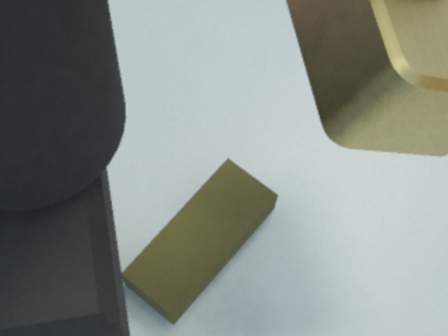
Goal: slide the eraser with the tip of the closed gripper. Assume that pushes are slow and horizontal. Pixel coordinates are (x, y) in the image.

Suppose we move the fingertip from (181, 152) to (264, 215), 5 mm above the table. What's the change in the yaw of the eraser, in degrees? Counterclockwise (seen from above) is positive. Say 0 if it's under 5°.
-55
